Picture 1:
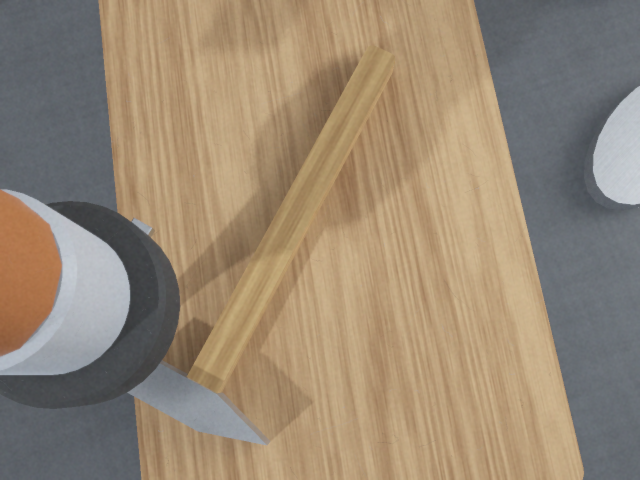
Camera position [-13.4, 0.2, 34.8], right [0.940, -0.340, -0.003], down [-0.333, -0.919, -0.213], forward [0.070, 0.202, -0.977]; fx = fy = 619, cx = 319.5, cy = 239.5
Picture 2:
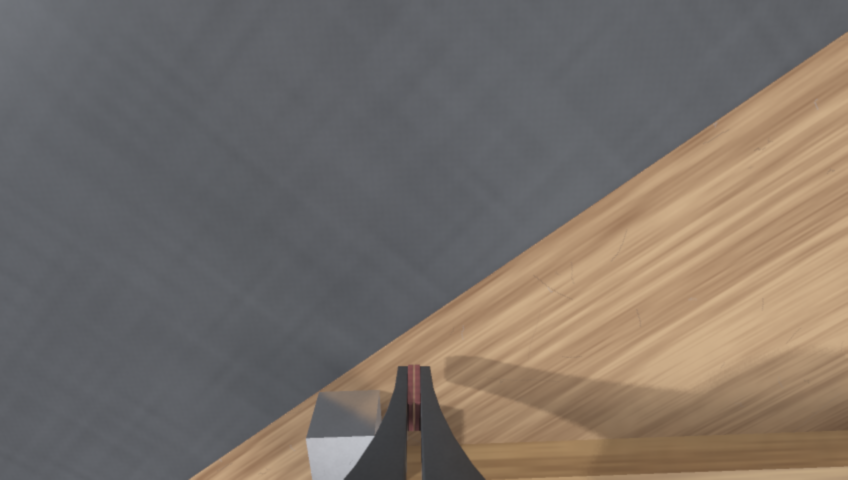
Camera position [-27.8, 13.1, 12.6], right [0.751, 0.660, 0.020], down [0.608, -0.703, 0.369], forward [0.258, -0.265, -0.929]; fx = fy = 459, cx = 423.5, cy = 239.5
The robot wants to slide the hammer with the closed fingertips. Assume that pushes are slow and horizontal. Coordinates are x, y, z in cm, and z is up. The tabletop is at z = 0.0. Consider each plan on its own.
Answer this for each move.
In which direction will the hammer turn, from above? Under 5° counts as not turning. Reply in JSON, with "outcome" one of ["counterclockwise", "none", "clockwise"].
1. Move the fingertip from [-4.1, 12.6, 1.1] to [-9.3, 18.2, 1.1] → {"outcome": "counterclockwise"}
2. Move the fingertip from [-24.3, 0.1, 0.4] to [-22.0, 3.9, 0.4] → {"outcome": "clockwise"}
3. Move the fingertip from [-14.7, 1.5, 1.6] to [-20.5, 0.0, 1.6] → {"outcome": "clockwise"}
